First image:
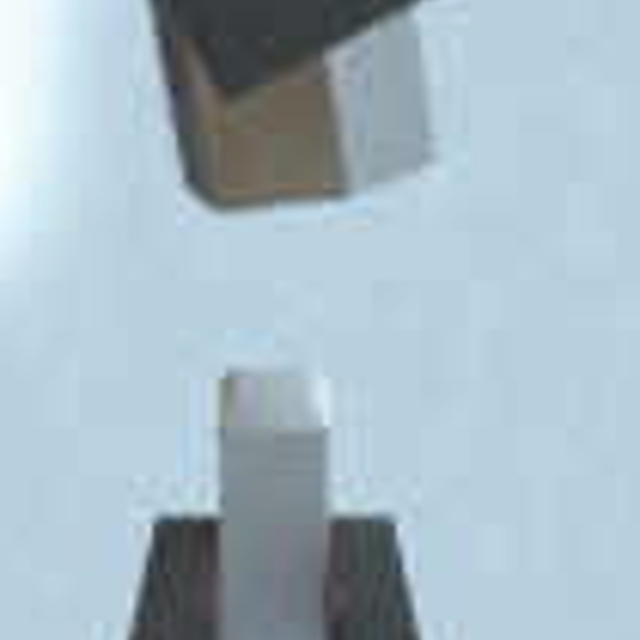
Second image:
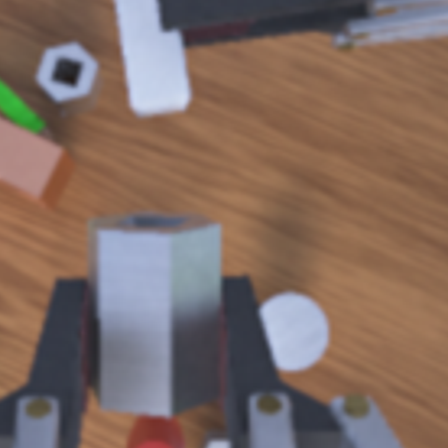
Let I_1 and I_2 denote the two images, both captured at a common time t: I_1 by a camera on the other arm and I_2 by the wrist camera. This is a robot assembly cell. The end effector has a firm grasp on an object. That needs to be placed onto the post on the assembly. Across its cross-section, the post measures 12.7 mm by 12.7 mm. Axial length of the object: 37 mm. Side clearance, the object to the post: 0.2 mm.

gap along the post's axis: 24 mm
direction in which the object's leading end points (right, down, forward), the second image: [-0.01, -1.00, -0.06]
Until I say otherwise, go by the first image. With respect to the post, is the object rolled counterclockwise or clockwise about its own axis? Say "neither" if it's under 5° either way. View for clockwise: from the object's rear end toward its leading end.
counterclockwise
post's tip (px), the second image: (162, 110)
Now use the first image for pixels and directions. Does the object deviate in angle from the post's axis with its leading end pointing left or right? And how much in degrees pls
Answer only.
10° right
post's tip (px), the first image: (274, 387)
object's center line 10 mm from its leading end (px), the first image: (293, 90)
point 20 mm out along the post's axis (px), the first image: (274, 226)
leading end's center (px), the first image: (309, 176)
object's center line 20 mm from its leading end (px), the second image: (153, 314)
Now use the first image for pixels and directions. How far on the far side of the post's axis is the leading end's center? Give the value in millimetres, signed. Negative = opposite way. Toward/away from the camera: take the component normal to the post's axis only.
6
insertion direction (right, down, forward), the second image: [-0.15, -0.98, 0.11]
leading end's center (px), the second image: (152, 221)
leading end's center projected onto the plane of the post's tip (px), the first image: (307, 364)
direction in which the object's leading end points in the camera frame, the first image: [0.18, 0.95, 0.25]
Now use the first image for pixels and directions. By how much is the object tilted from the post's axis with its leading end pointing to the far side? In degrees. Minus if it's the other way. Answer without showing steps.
-8
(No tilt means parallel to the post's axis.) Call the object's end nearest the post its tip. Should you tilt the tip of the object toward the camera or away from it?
away
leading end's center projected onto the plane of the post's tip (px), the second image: (136, 111)
